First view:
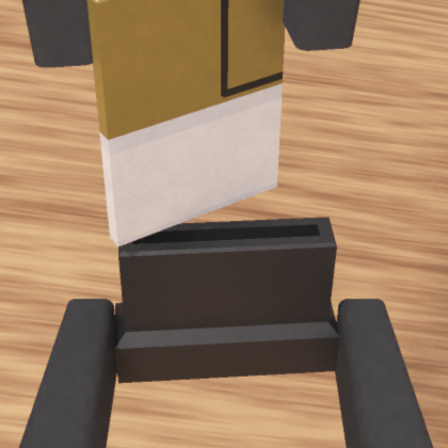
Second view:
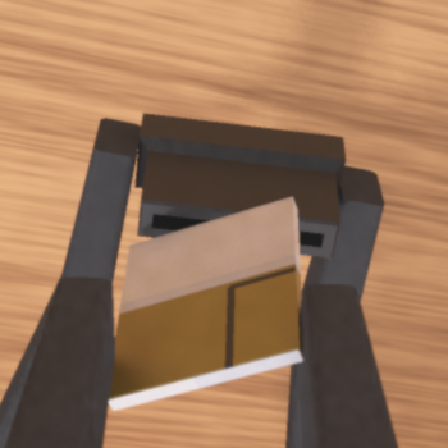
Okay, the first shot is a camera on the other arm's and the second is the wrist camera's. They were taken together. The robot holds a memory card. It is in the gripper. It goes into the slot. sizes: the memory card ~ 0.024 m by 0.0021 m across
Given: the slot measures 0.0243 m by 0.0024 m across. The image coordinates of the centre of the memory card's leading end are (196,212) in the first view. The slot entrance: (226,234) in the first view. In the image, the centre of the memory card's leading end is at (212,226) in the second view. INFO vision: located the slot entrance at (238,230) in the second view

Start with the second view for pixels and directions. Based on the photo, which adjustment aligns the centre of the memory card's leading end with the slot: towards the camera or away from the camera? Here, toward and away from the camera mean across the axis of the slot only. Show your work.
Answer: The second view: leading end at (212,226), slot at (238,230)
The first view: leading end at (196,212), slot at (226,234)
Let g be the gap along the axis, d the offset away from the second view's camera, and s the offset to the right in the second view
s ≈ -3.6 mm
In the second view it looks -0.5 mm out along the axis: 0.56 g + 0.83 d + 0.02 s = -0.5
In the first view it looks 2.8 mm out along the axis: 0.78 g - 0.61 d + 0.12 s = 2.8
Solving: g = 2.4 mm, d = -2.2 mm
Answer: away

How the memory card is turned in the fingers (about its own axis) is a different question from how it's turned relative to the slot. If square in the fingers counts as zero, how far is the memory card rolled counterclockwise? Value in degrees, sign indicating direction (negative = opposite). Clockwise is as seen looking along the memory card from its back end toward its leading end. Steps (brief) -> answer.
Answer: Across its leading end, its midline runs from (132,250) to (294,201)
Square in the fingers, that would run from (125,223) to (299,229)
So it's rolled about 22° counterclockwise
Answer: +22

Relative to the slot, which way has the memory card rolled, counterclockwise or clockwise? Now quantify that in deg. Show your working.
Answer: Across its leading end, its midline runs from (132,250) to (294,201)
Matched to the slot, that would run from (125,216) to (298,236)
So it's rolled about 28° counterclockwise
Answer: 28 degrees counterclockwise

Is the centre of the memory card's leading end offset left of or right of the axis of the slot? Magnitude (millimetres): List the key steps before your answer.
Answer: Leading end at (212,226), slot at (238,230)
Gap along the axis ≈ 2.4 mm
Pushed straight in, it lands at (212,217)
Its miss has a component of 25.6 px left
Scale that way ≈ 7.12 px/mm
Offset = 25.6 / 7.12 = 3.6 mm
Answer: 3.6 mm left
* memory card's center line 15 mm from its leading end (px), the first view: (194,111)
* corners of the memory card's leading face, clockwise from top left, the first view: (110,238), (268,180), (276,187), (118,247)
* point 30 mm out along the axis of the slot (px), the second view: (235,371)
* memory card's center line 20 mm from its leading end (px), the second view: (207,316)
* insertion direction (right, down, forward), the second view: [0.03, -0.60, 0.80]
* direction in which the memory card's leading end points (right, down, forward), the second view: [0.04, -0.61, 0.80]
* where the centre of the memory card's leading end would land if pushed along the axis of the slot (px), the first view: (196,226)

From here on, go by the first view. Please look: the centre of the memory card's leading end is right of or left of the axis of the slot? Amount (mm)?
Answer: 3.9 mm left

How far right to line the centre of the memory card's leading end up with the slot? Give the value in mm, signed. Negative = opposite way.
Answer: +3.9
